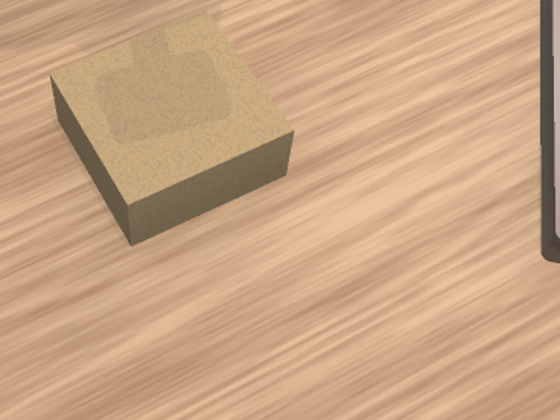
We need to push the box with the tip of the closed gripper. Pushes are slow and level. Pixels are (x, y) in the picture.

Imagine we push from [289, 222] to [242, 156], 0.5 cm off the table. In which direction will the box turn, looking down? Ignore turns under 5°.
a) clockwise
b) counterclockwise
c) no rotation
b
